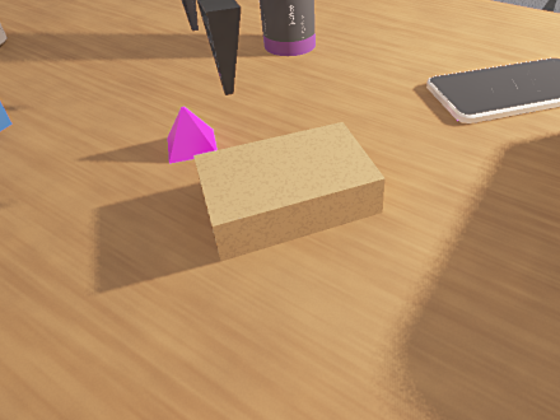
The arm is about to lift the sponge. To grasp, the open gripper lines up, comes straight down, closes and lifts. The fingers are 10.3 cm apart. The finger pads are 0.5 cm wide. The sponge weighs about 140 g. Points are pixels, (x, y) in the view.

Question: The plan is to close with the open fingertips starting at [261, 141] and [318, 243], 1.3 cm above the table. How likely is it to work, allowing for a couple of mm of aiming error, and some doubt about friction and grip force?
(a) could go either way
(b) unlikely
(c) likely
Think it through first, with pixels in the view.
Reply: Way in: clear.
The fingers overlap it by 1.4 cm from their tips.
Width at the pads: 6.4 cm
Once gripped, the pads press on it head-on.
Weight: about 140 g
Center of mass: [288, 184], 0.1 cm horizontally from the middle of where it's gripped
The pads can hold that.
Answer: c
